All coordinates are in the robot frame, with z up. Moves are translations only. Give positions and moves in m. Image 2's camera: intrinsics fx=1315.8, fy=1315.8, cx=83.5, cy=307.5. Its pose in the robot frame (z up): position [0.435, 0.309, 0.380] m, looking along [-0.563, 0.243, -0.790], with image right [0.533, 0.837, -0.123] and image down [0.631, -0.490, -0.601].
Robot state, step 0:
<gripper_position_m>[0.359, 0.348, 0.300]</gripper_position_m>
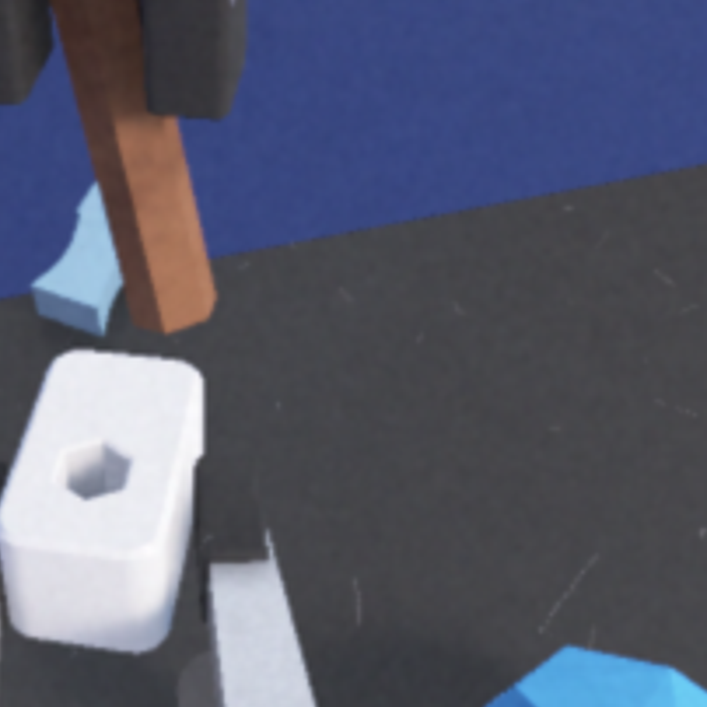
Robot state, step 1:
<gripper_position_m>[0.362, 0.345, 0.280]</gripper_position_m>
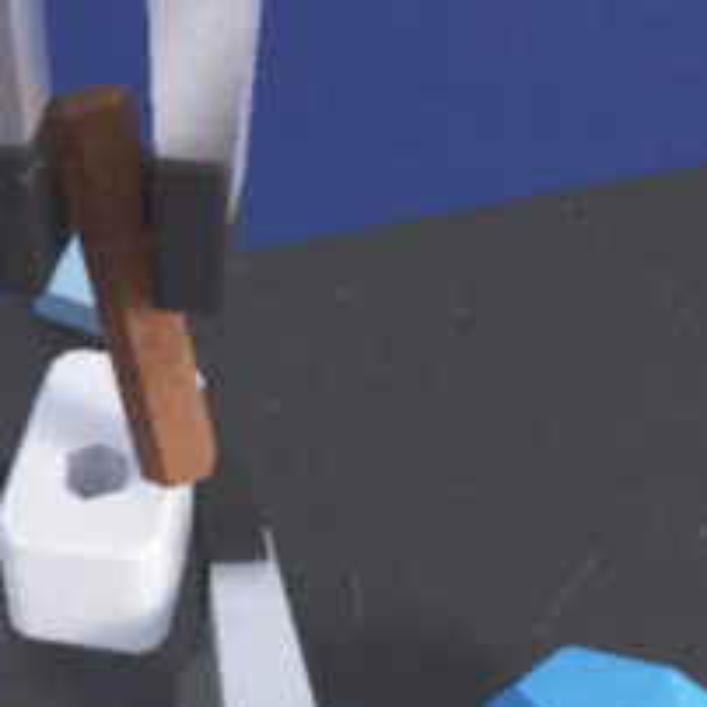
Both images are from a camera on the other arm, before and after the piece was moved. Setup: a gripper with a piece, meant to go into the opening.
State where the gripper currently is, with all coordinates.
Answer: [0.362, 0.345, 0.280]
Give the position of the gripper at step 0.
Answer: [0.359, 0.348, 0.300]
